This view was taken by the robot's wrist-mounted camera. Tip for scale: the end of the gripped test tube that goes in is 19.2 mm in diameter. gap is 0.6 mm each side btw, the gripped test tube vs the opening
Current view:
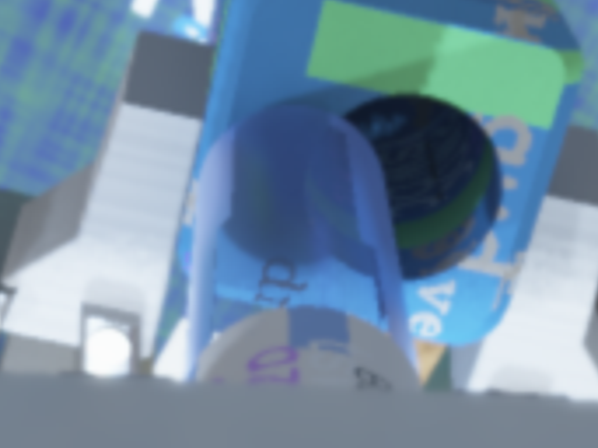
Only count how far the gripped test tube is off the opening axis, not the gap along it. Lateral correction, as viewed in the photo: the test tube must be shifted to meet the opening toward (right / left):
Right

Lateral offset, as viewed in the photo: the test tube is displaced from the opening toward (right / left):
Left
